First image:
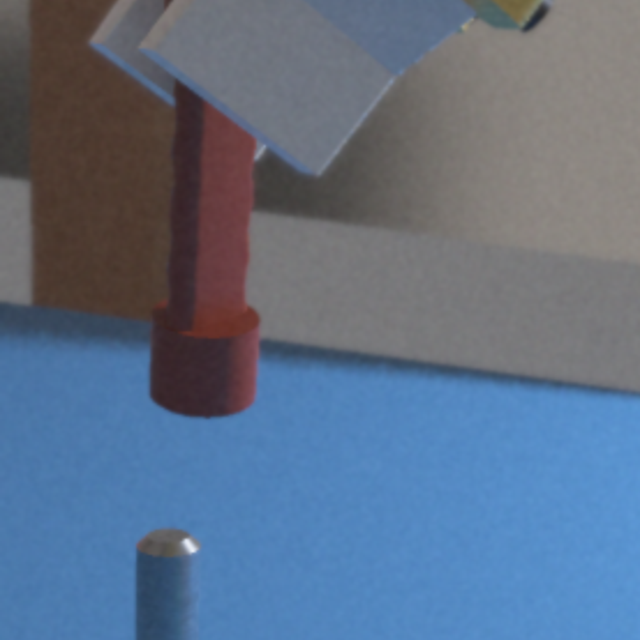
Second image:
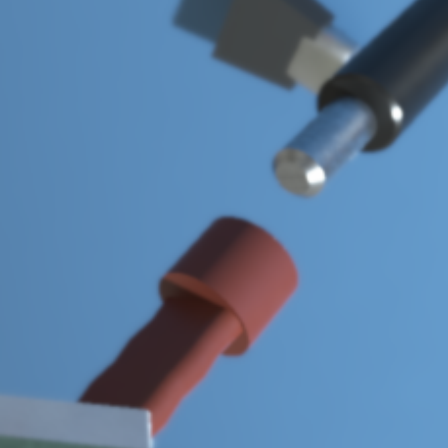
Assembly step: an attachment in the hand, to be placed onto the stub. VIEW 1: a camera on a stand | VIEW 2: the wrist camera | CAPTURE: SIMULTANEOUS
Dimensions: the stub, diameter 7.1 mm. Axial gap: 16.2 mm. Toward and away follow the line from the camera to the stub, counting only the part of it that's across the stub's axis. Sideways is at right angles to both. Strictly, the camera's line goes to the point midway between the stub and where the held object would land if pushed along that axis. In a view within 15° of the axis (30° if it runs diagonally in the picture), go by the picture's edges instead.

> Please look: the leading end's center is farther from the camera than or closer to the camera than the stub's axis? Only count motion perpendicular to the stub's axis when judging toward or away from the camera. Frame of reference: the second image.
Closer
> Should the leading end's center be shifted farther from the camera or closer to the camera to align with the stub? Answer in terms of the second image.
Farther
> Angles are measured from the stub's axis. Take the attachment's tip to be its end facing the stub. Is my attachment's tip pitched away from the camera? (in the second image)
No.
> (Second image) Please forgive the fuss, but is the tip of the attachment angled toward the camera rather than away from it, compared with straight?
Yes
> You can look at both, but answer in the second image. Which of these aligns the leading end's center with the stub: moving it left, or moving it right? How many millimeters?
3 mm left
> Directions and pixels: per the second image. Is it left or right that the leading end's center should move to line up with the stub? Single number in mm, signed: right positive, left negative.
-3
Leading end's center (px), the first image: (202, 396)
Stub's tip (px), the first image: (168, 535)
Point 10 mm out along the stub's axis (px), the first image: (169, 452)
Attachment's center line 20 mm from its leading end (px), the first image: (210, 231)
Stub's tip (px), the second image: (292, 178)
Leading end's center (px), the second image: (253, 255)
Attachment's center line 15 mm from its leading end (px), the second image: (174, 347)
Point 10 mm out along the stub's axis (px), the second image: (251, 219)
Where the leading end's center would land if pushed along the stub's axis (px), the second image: (321, 184)
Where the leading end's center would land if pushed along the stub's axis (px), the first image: (199, 529)
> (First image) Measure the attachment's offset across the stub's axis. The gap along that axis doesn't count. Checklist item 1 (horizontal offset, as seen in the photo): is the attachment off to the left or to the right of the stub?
Right
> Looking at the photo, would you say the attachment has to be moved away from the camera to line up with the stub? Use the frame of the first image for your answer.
No
